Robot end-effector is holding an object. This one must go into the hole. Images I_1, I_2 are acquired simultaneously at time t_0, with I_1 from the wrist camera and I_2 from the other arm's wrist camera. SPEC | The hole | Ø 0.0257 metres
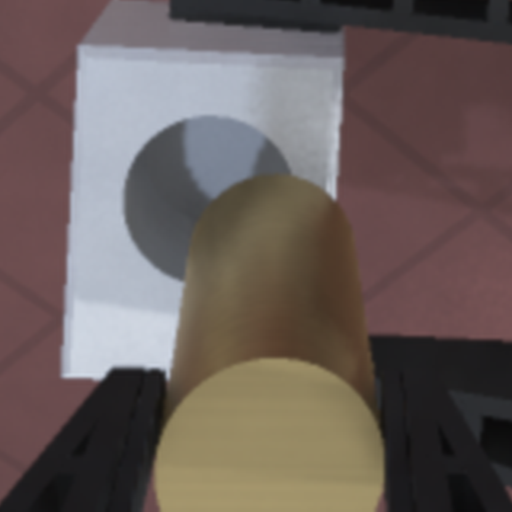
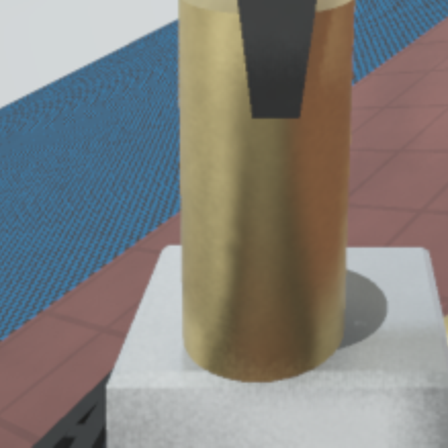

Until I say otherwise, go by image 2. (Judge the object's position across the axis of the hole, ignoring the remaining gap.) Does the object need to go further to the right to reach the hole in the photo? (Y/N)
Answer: Y
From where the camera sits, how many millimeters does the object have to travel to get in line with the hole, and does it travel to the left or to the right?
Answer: 7 mm, to the right
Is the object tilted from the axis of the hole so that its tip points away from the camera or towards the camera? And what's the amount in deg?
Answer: 3° away
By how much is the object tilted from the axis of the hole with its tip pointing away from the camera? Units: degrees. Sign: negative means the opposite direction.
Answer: 3
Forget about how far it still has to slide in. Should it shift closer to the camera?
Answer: No
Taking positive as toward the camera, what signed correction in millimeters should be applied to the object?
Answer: -10 mm
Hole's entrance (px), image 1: x=209, y=200
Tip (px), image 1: x=272, y=255
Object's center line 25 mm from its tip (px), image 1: x=271, y=340
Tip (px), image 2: x=264, y=327
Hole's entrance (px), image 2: x=310, y=304
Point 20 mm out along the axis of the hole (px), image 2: x=313, y=190
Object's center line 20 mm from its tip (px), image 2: x=265, y=206
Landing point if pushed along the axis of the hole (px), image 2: x=264, y=340
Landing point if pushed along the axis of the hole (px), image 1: x=273, y=248
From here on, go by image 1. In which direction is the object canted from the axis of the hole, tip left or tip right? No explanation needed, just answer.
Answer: Left
